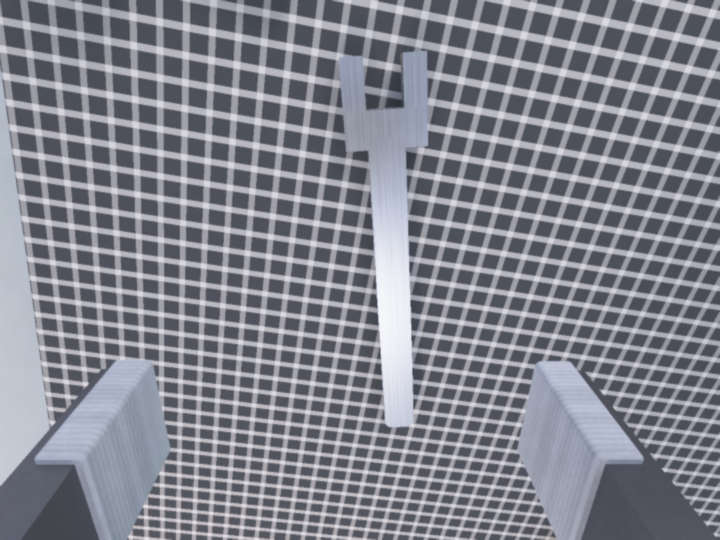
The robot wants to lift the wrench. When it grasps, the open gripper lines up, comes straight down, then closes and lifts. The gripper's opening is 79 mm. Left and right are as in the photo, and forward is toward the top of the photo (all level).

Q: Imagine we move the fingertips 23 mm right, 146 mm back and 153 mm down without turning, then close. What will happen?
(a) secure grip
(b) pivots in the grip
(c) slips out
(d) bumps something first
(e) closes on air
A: b

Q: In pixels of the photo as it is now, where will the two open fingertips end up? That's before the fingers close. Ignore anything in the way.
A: [326, 422] and [444, 422]

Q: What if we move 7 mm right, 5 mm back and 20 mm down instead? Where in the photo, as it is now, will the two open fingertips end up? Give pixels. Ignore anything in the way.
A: [224, 370] and [521, 371]

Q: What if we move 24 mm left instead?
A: [52, 408] and [417, 409]

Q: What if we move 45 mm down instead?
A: [219, 308] and [473, 309]

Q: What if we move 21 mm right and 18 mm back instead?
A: [269, 469] and [603, 468]

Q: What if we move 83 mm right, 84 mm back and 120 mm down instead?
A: [429, 377] and [573, 377]

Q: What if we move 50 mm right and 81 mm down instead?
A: [375, 262] and [578, 263]
